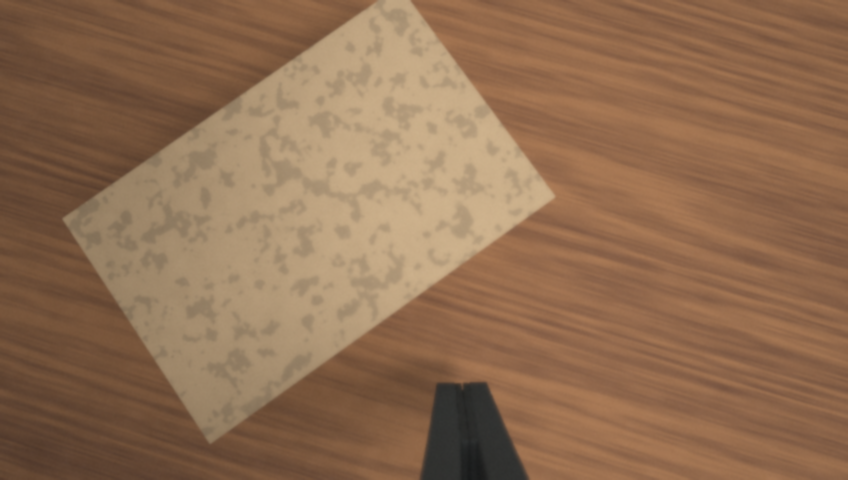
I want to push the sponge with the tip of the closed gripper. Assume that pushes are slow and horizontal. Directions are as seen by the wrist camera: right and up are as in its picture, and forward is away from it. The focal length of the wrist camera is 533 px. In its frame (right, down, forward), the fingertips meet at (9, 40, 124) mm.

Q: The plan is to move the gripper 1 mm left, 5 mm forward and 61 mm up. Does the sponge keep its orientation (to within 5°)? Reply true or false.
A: false
